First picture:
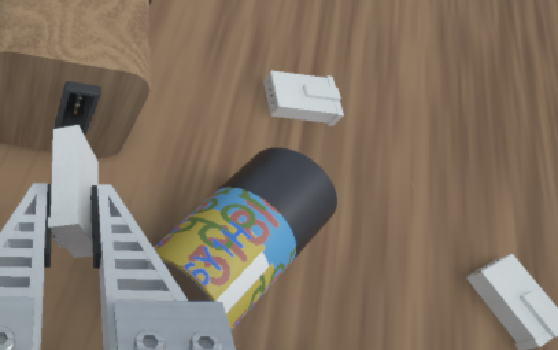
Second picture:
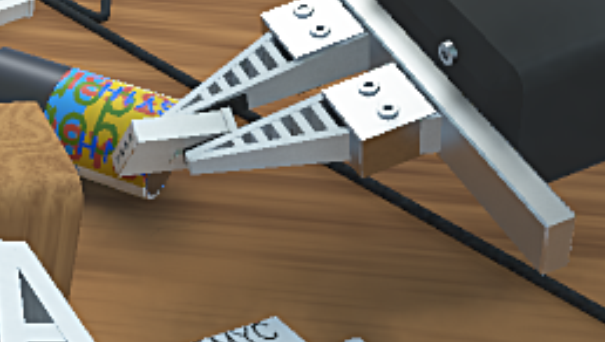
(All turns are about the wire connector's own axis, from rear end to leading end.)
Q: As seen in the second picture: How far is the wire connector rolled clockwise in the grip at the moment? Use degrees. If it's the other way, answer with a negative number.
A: 20
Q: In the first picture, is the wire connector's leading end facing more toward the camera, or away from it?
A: away
